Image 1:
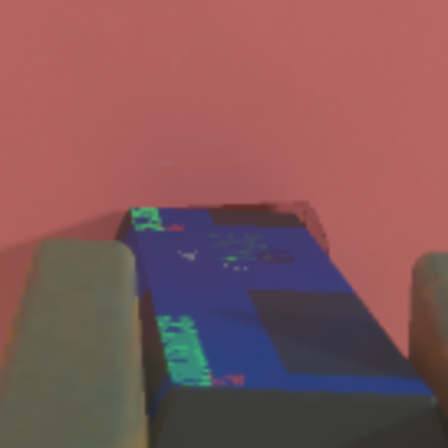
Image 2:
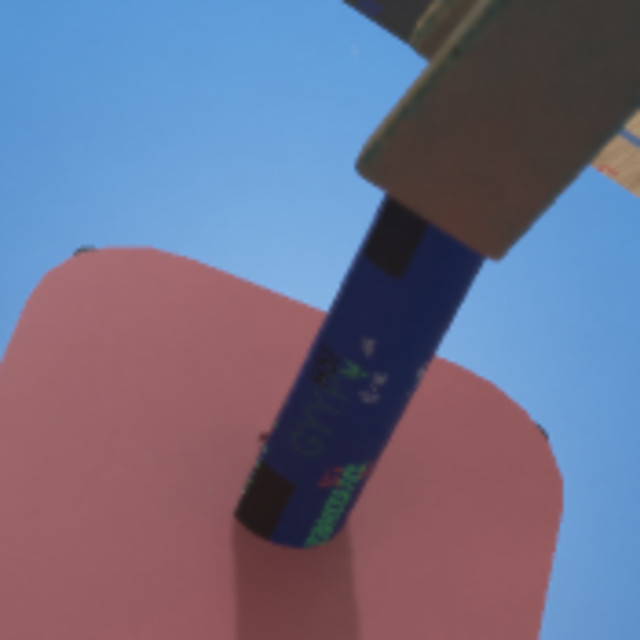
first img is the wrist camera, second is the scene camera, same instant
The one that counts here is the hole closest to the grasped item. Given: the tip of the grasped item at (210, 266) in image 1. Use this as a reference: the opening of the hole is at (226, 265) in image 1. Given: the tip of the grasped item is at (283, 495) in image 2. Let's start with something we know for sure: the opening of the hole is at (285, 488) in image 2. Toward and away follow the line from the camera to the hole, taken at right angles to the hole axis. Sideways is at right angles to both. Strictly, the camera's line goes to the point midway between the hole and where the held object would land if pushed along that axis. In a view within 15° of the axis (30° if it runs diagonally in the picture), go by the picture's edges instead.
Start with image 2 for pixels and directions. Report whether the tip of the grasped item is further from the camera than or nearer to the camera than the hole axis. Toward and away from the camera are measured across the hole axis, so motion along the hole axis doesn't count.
Nearer
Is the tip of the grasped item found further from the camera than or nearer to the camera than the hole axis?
Nearer
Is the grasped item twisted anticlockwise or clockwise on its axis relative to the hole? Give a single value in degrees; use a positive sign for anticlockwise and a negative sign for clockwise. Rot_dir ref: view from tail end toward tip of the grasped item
-5
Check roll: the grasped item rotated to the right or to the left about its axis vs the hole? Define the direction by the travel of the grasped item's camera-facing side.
Left
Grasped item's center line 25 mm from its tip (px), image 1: (230, 313)
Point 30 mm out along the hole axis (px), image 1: (253, 323)
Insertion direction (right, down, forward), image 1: [0.03, 0.05, 1.00]
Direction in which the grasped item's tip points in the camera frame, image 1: [0.03, 0.05, 1.00]
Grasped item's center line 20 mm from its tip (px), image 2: (338, 385)
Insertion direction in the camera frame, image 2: [-0.31, 0.71, 0.63]
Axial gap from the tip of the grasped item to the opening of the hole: 0.0 cm
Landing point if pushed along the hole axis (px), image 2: (283, 496)
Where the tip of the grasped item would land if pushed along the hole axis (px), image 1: (210, 266)
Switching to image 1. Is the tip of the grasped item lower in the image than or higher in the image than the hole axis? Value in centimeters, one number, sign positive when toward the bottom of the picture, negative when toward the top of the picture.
0.0
